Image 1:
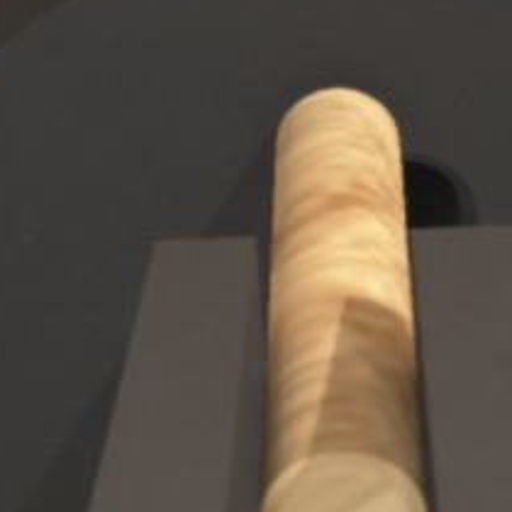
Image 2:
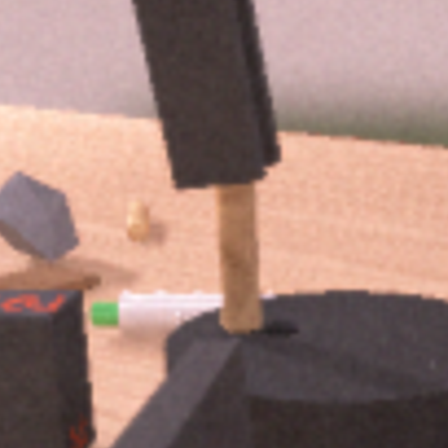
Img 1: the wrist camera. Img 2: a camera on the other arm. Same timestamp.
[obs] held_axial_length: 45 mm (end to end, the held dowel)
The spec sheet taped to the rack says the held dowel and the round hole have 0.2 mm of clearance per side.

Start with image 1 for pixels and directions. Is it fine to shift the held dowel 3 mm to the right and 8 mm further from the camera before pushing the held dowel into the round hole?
Not yet. Tilt the held dowel's tail end 5 degrees to the right, pivoting on its leading end. Then make that move, and guide it straight in.
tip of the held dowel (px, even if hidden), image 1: (337, 140)
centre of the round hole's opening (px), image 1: (402, 223)
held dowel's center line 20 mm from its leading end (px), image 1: (339, 282)
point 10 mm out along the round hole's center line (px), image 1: (421, 289)
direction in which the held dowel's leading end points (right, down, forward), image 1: [0.03, -0.47, 0.88]
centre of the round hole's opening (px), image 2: (280, 328)
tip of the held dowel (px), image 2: (242, 327)
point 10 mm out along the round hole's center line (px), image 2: (278, 283)
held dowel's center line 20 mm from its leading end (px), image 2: (237, 236)
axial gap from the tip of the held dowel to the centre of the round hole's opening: 1 mm
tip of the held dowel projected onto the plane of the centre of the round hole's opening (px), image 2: (242, 332)
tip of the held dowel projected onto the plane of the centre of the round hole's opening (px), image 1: (336, 133)

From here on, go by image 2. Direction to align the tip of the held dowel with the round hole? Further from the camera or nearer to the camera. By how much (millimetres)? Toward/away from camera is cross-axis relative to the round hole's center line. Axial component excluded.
2 mm further

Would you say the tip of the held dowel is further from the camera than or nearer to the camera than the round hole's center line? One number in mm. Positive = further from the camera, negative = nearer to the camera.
-2
